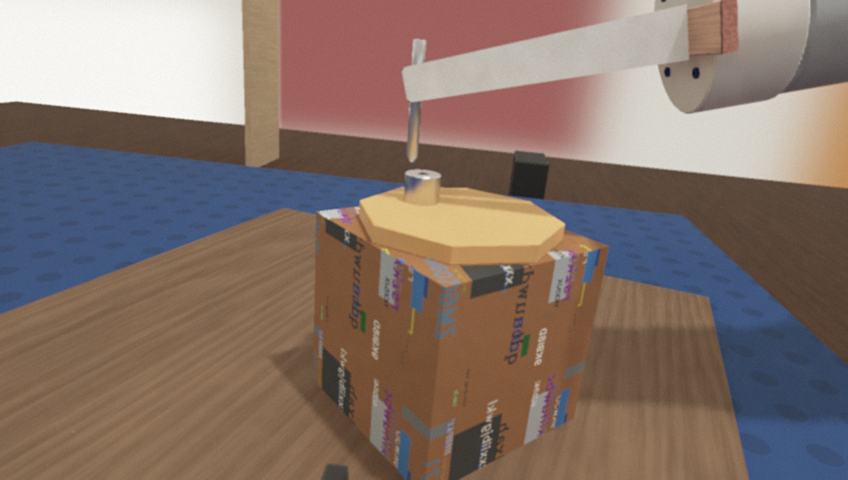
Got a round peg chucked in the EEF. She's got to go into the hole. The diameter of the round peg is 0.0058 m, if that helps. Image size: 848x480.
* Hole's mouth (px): (423, 173)
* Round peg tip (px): (411, 161)
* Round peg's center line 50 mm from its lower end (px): (418, 56)
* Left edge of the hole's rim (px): (416, 173)
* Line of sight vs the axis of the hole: 78 deg
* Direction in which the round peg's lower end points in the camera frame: [-0.07, 0.93, 0.37]
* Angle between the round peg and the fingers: 75 deg
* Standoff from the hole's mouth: 5.2 mm
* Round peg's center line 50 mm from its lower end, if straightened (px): (419, 56)
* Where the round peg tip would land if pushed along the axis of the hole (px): (410, 171)
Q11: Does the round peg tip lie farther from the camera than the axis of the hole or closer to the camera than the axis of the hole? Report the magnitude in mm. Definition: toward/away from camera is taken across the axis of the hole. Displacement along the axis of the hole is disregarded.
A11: Unclear from this view: somewhere between 5.0 mm closer and 6.0 mm farther. A closer look or another angle would help.
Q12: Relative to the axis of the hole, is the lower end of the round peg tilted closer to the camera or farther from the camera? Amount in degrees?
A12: Farther, 2 deg
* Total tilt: 2 deg
